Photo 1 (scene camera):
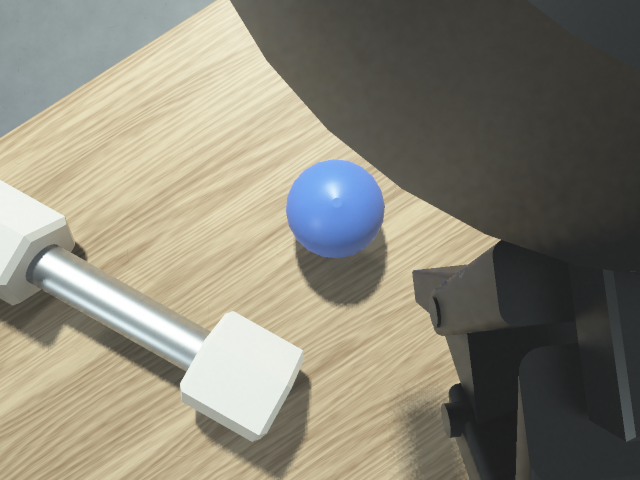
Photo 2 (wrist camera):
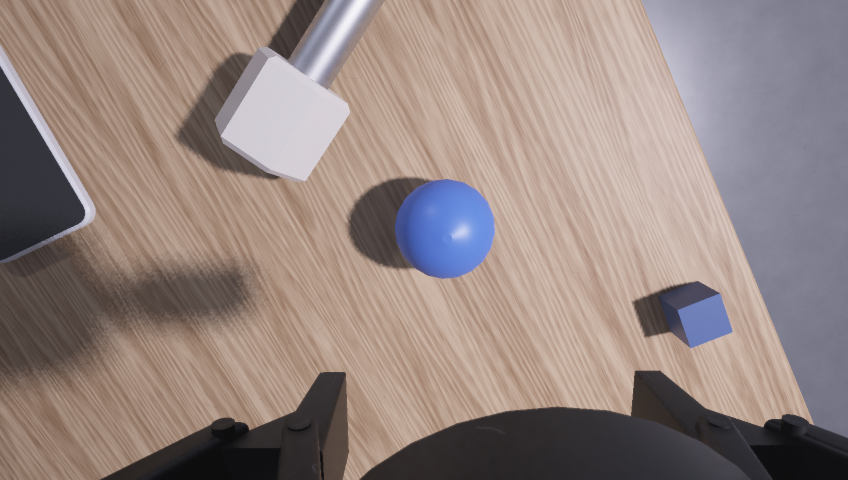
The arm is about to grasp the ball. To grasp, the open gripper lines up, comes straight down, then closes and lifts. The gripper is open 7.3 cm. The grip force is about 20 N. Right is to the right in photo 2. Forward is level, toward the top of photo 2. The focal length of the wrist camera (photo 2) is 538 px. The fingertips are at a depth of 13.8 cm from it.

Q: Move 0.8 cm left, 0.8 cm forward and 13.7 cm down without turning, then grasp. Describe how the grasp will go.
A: It slips out of the fingers as they lift.

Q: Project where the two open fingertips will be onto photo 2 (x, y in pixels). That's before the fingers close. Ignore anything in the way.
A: (368, 256) and (513, 256)
